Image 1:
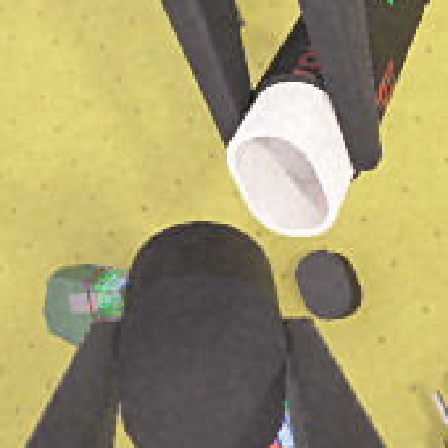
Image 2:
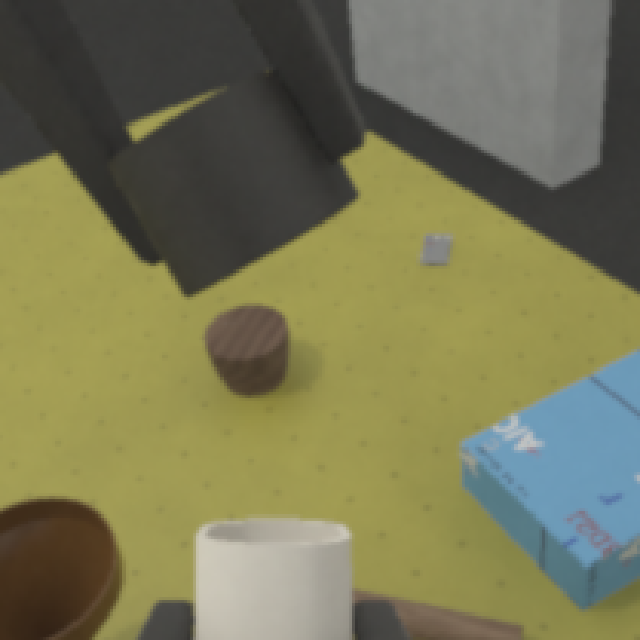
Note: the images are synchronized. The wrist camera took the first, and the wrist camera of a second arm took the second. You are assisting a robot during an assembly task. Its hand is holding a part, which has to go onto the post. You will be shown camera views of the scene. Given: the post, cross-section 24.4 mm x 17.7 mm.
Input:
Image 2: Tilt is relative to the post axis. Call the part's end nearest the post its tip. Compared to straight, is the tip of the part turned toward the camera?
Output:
No
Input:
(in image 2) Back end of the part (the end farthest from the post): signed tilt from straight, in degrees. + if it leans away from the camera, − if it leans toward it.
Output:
-12°
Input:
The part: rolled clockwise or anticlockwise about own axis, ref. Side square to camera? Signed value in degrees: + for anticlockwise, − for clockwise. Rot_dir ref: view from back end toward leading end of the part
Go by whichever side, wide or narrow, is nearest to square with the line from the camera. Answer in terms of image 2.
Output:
-19
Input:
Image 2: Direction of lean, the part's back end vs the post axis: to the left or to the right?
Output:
Left
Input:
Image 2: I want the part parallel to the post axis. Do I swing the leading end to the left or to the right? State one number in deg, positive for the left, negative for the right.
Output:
+30
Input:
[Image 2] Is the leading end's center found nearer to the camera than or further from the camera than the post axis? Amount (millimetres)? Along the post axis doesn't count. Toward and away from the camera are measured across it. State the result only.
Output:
3 mm nearer
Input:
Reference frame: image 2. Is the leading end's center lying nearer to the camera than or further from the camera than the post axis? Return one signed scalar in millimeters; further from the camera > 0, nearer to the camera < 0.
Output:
-3
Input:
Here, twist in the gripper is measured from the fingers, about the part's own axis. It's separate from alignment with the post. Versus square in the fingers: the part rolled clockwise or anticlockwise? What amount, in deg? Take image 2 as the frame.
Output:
0°
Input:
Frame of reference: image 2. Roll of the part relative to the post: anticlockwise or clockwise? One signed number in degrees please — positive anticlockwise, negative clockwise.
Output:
-21
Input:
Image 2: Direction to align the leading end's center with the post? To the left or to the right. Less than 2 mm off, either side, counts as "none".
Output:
none
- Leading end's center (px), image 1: [201, 310]
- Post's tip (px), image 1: [280, 184]
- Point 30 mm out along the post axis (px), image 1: [219, 307]
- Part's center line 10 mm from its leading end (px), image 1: [201, 346]
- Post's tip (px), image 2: [273, 530]
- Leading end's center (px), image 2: [275, 246]
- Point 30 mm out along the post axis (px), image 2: [273, 279]
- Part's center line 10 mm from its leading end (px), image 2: [233, 172]
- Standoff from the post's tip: 34 mm
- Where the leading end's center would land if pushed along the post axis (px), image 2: [275, 534]
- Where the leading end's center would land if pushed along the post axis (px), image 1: [273, 171]
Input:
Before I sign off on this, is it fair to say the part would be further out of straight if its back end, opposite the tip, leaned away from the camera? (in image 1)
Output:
No
